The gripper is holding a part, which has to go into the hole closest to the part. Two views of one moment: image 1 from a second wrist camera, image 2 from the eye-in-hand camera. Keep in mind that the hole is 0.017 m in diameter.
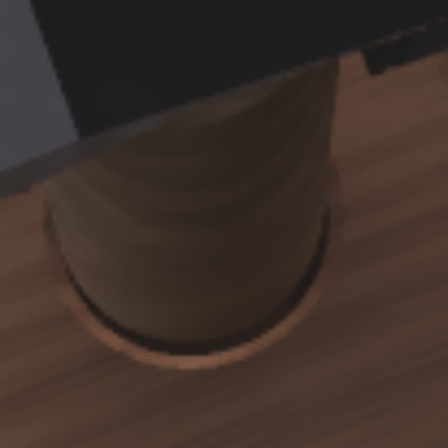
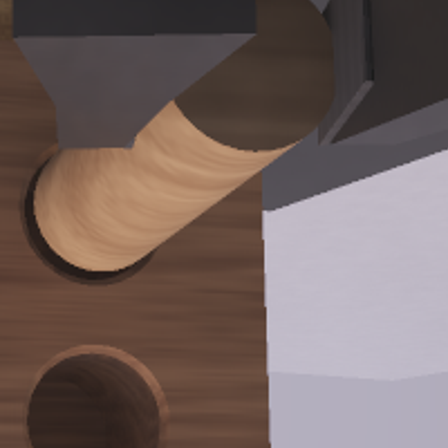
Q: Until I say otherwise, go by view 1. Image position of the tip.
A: (189, 211)

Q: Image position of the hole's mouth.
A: (192, 220)

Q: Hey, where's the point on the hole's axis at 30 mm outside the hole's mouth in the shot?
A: (153, 95)

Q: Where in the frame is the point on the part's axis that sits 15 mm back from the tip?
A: (183, 148)

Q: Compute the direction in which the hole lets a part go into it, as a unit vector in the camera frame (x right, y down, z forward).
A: [0.25, 0.06, 0.97]

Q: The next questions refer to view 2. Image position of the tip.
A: (99, 205)

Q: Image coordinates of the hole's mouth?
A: (92, 210)

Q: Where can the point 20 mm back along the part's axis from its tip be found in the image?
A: (149, 157)

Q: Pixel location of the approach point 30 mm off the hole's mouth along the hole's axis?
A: (184, 137)

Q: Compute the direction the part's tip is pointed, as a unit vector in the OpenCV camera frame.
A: [-0.18, 0.12, 0.98]

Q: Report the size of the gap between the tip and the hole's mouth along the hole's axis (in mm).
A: 2.6 mm

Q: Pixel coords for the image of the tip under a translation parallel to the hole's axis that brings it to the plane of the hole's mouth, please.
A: (93, 210)

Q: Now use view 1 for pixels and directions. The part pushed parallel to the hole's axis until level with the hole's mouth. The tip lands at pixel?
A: (192, 220)

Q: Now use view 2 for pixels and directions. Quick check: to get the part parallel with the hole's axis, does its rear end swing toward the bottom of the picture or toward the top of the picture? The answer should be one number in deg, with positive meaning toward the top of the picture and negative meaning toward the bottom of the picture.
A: 0

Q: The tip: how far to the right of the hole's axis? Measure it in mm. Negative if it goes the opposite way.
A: 0.0

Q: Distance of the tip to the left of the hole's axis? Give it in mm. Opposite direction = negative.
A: 0.0

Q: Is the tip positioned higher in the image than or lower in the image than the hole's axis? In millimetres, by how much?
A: 0.0 mm

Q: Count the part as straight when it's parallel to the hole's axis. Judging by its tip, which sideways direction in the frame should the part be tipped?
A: Left

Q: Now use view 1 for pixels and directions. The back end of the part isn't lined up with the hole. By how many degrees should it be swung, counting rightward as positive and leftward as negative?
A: -3°

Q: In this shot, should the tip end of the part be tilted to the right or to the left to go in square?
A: It should be tilted to the right.
